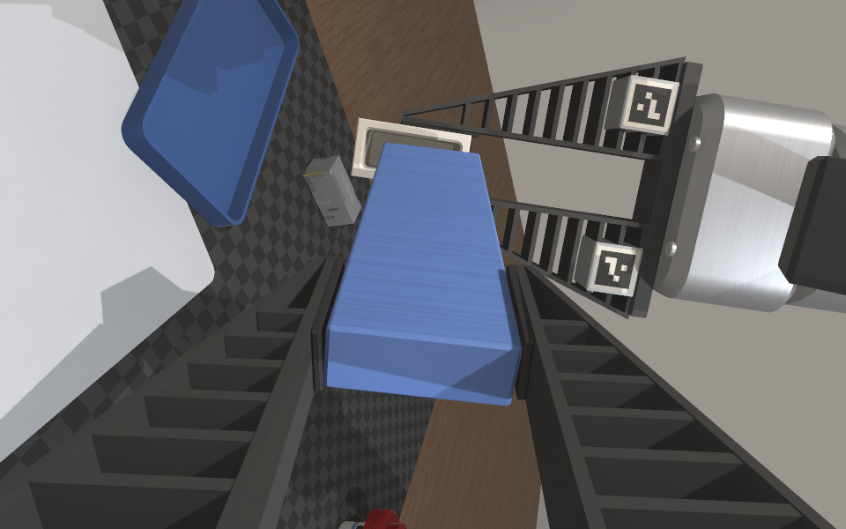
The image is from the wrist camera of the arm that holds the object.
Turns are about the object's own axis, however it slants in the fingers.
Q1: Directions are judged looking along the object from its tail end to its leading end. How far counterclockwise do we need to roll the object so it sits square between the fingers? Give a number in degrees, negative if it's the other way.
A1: 4

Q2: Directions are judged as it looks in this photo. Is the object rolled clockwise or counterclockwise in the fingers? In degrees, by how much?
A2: 4° clockwise

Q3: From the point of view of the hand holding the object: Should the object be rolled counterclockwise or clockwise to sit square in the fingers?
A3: counterclockwise

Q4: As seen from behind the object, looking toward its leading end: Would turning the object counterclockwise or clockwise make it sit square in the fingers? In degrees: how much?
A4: 4° counterclockwise
